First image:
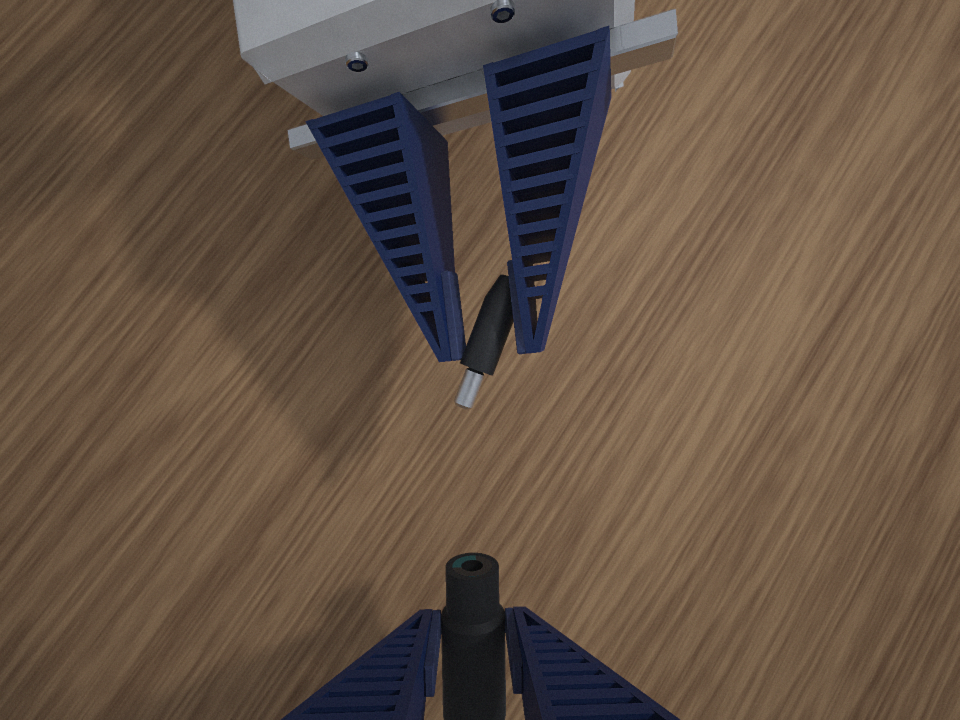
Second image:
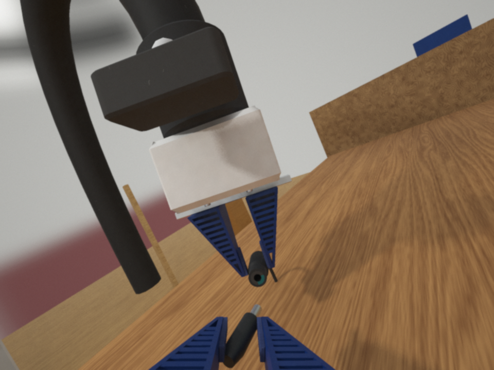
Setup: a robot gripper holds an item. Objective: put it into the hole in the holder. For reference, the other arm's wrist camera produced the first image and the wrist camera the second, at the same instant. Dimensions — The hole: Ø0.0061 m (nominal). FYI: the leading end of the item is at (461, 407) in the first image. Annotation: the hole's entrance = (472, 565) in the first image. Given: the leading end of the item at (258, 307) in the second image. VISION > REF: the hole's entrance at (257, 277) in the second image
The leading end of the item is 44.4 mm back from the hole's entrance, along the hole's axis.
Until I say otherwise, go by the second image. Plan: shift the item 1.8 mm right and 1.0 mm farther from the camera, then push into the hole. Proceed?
Not yet. That move goes the wrong way. Swing the item's back end 19° right and 10° closer to the camera, pivoting on its tip. Move the item 1.8 mm left and 1.0 mm farther from the camera. Then slide it straight in.
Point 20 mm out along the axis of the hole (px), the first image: (471, 494)
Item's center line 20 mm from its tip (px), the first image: (488, 338)
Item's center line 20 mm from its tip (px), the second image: (244, 332)
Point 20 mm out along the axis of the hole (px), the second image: (256, 289)
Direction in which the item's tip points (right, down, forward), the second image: [0.41, -0.15, 0.90]
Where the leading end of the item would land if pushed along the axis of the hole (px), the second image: (259, 276)
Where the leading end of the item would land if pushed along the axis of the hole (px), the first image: (464, 566)
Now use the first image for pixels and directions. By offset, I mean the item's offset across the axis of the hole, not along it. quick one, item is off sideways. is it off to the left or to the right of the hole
to the left
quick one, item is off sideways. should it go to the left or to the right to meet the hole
to the right
